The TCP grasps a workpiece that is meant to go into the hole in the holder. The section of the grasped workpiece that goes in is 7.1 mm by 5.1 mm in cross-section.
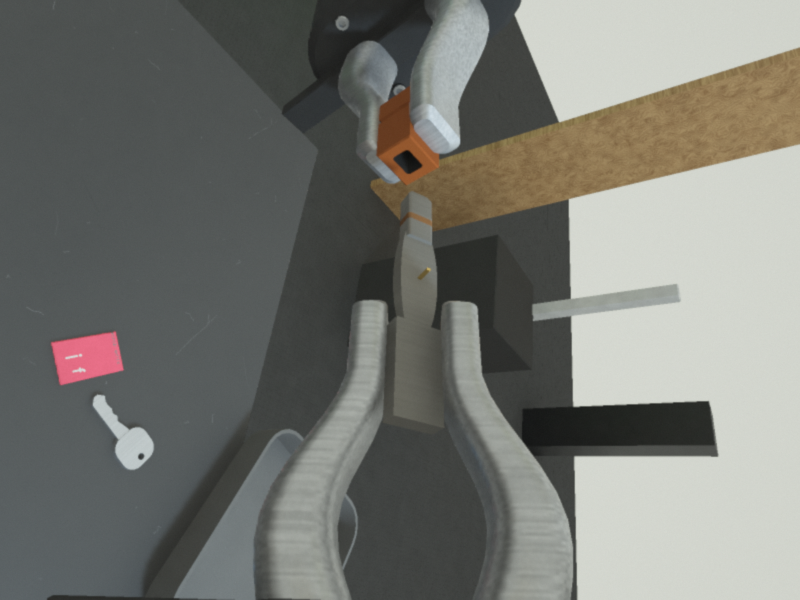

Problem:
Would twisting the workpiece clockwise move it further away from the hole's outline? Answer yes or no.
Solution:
No
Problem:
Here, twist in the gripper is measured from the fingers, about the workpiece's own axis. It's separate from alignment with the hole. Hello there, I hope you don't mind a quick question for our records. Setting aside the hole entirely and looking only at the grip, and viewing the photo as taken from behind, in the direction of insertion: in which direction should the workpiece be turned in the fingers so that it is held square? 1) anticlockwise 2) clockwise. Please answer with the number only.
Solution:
1
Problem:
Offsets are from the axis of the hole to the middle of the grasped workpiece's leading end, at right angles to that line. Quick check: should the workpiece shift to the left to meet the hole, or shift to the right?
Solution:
It should shift to the left.
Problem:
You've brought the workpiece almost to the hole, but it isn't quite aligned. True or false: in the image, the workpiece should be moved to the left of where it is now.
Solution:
True
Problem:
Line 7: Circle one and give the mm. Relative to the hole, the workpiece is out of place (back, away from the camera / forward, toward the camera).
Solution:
Back, away from the camera, 3 mm
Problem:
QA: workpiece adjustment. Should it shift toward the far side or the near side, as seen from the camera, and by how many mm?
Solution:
Near side, 3 mm
